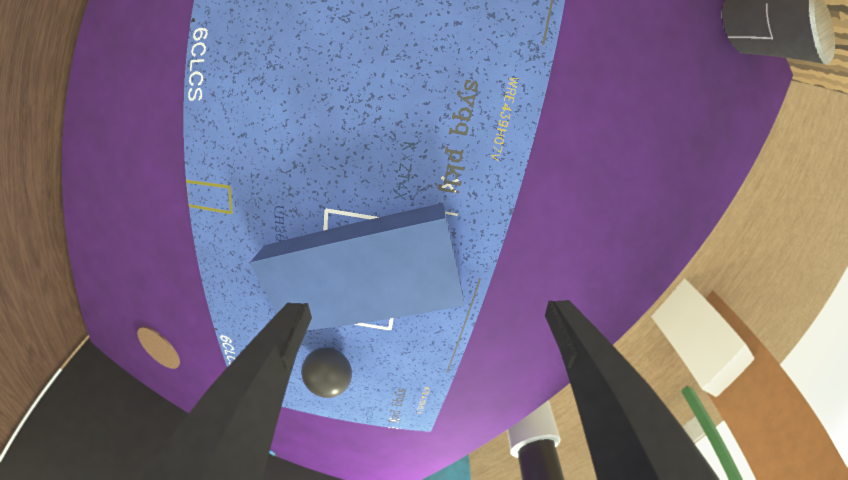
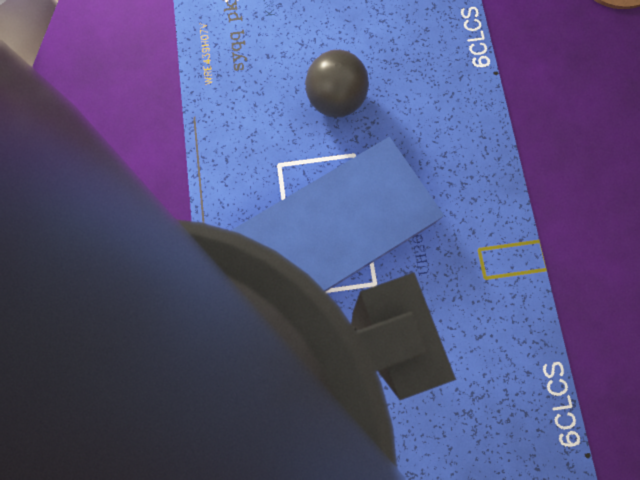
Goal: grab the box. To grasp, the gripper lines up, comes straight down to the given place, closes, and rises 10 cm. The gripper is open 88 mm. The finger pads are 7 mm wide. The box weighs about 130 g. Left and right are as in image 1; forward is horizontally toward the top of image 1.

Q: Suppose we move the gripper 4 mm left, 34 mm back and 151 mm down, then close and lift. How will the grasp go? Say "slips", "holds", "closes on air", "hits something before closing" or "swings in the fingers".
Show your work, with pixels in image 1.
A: Open fingertips: (369, 225) and (474, 224)
Their height above the table: 15 mm
Way in: a finger hits the box at (364, 238).
Answer: hits something before closing

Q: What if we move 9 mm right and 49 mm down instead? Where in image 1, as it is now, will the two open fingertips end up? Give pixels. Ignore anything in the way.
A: (357, 247) and (532, 245)

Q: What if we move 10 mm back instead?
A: (315, 330) and (540, 328)
